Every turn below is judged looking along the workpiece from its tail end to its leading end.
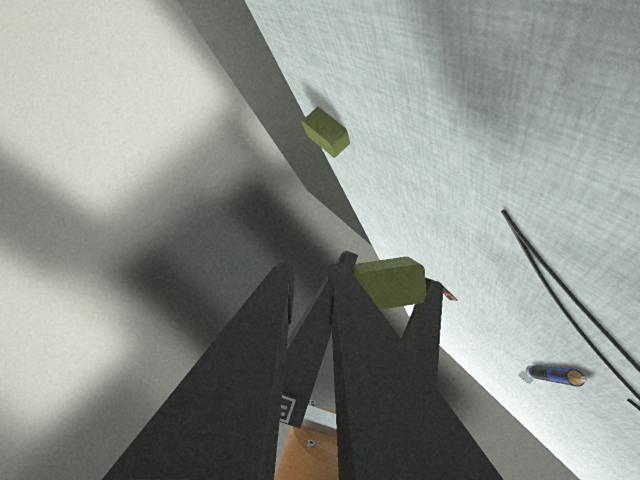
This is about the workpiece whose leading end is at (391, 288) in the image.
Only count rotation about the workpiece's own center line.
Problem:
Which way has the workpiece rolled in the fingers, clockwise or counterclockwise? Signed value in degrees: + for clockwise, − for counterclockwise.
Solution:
26
